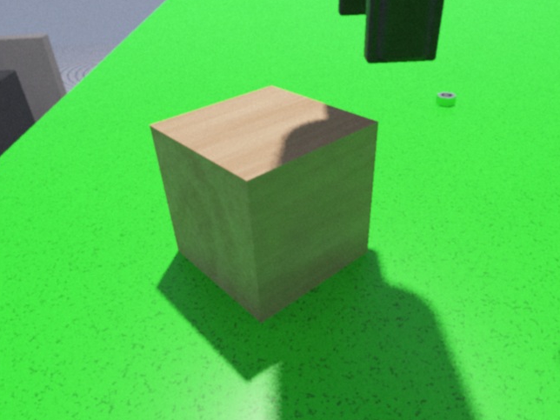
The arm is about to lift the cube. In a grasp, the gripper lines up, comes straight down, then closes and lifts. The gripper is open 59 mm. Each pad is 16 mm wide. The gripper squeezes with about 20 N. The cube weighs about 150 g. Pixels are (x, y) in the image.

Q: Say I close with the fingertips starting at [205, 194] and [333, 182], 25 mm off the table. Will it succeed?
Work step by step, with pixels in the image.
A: Way in: a finger hits the cube at [173, 117].
Answer: No
